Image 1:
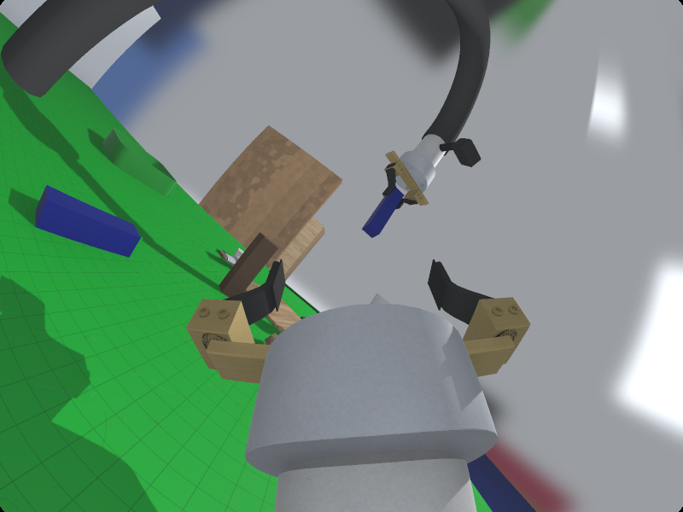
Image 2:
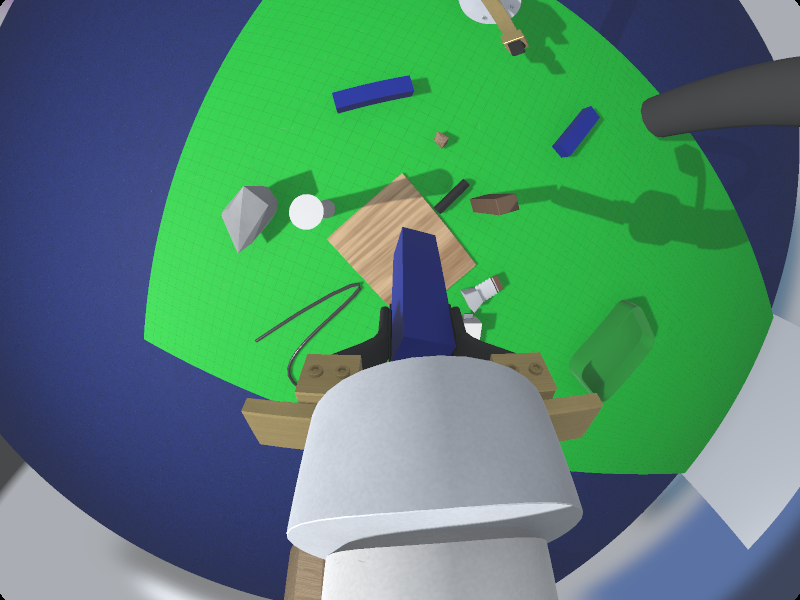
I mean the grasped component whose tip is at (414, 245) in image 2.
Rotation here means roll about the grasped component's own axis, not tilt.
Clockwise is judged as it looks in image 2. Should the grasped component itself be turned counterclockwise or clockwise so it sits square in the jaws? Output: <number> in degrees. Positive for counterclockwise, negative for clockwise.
15
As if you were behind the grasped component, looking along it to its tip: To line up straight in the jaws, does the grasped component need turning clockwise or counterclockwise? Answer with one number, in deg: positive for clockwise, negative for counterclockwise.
-15
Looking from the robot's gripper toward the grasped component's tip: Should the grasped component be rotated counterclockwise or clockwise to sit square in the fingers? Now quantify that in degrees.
Counterclockwise, 15°
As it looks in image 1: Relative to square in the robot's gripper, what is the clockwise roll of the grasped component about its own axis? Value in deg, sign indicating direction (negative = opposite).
-15
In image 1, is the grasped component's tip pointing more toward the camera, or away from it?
Toward
